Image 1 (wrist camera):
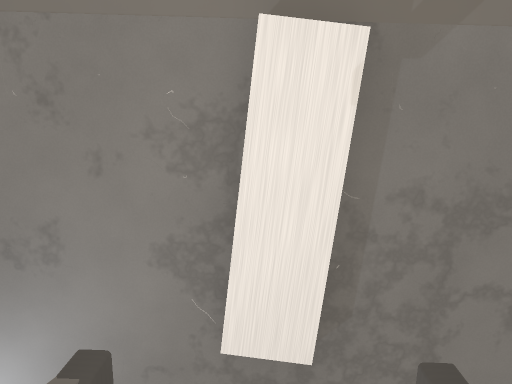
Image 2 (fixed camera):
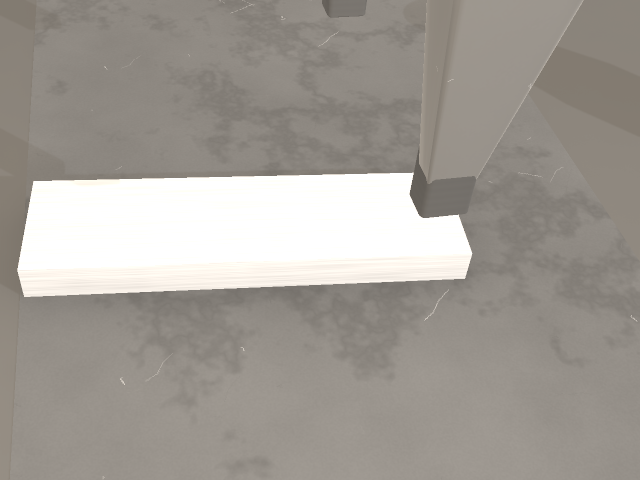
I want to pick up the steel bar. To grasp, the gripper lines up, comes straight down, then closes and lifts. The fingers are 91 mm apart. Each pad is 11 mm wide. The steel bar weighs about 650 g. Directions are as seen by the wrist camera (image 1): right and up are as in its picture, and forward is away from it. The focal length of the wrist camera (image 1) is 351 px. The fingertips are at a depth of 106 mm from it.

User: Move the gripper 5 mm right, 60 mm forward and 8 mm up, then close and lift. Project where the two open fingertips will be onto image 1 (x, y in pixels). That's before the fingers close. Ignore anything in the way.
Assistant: (175, 289) and (368, 295)

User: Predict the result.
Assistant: It swings in the fingers, since they grip too far from its center of mass.
